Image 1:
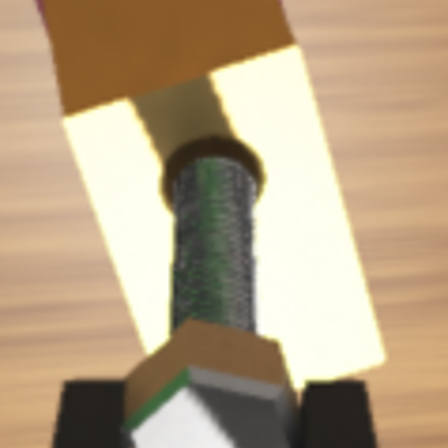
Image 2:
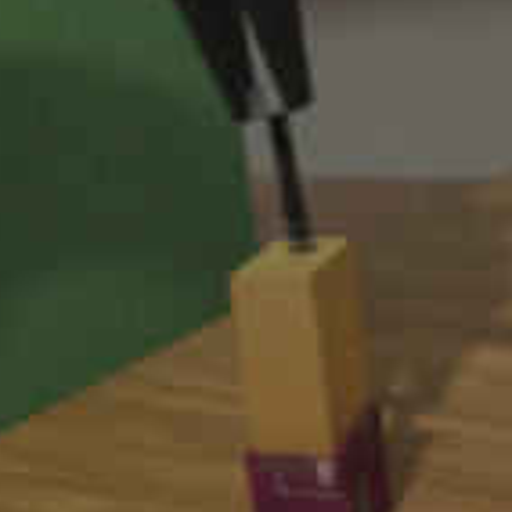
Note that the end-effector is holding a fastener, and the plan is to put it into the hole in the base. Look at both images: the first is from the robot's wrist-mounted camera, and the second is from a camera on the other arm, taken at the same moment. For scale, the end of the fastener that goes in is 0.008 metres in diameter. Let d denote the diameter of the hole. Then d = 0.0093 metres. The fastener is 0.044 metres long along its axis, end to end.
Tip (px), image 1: [214, 193]
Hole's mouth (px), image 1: [212, 182]
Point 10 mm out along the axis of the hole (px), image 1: [228, 237]
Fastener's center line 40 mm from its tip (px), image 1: [214, 419]
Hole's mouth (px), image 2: [301, 248]
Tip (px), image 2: [300, 241]
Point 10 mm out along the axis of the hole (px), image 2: [297, 214]
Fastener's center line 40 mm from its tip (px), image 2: [274, 101]
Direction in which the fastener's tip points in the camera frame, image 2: [0.18, 0.97, 0.15]
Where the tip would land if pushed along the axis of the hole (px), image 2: [301, 248]
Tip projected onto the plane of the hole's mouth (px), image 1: [211, 182]
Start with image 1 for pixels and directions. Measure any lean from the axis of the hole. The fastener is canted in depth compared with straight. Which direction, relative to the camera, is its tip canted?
Away from the camera
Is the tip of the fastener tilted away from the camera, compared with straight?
Yes
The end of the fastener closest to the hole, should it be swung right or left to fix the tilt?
It should be swung left.
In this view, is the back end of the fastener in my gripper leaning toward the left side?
Yes
